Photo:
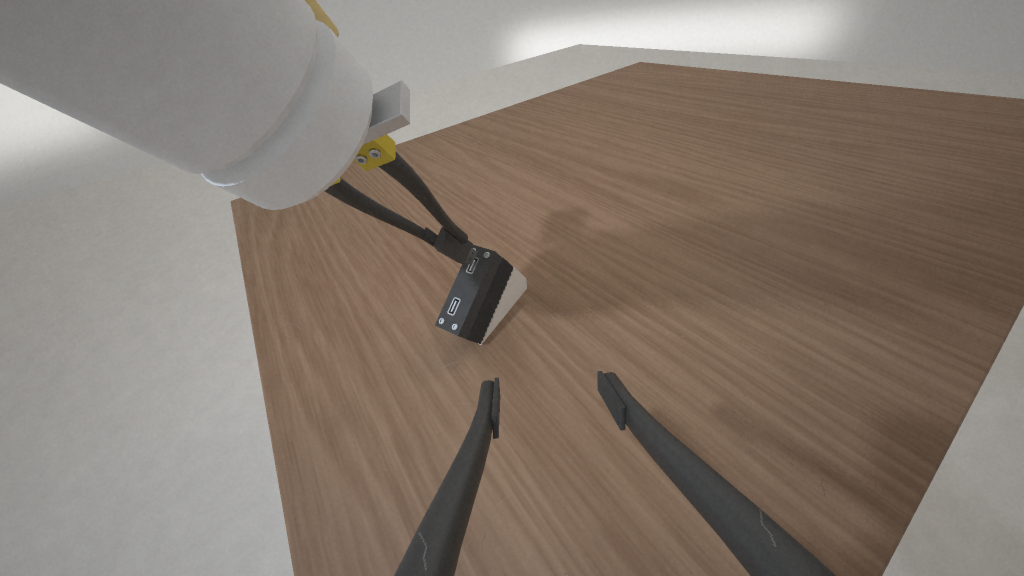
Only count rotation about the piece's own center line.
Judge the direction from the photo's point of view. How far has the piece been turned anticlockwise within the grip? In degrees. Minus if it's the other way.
-32
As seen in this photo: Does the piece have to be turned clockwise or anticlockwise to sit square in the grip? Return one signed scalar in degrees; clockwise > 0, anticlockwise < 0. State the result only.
-32
